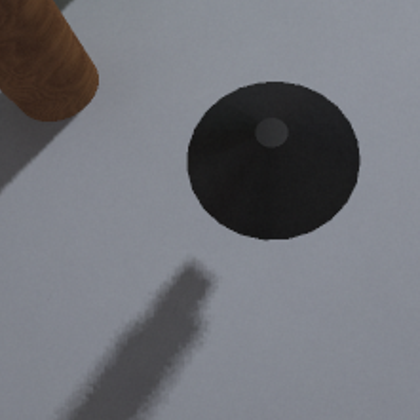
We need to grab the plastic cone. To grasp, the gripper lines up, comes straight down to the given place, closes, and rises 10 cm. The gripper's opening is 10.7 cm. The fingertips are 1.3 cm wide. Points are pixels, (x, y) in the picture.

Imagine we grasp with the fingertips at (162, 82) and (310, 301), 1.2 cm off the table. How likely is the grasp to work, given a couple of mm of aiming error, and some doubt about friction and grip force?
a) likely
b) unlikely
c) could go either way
b
